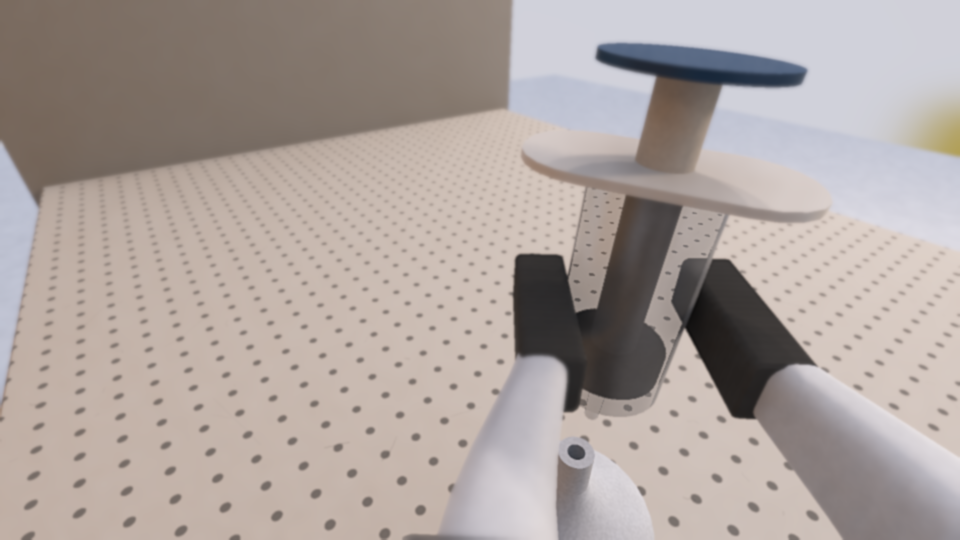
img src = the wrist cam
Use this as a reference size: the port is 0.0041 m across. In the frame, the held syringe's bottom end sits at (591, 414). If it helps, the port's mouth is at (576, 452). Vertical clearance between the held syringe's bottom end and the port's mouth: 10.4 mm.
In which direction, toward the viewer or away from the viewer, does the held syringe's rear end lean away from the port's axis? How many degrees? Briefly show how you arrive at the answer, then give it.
Tip at (591, 414)
50 mm back along its center line: (652, 204)
If it were straight, that would be at (634, 204)
The difference has a component of 2.5 px away from the viewer
At about 2.44 px/mm, that's 2.5 / 2.44 = 1.0 mm
Its rear end leans asin(1.0 / 50) = 1° that way, so its tip points toward the viewer
So: 1 degree away
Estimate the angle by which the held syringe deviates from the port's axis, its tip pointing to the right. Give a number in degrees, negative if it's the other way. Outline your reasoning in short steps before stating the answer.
Tip at (591, 414)
50 mm back along its center line: (652, 204)
If it were straight, that would be at (634, 204)
The difference has a component of 17.6 px to the right
At about 6.56 px/mm, that's 17.6 / 6.56 = 2.7 mm
Its rear end leans asin(2.7 / 50) = 3° that way, so its tip points to the left
So: -3
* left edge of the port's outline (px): (567, 449)
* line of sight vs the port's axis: 37 degrees
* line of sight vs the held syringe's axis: 43 degrees
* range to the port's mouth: 11.4 cm
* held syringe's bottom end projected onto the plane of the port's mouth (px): (585, 444)
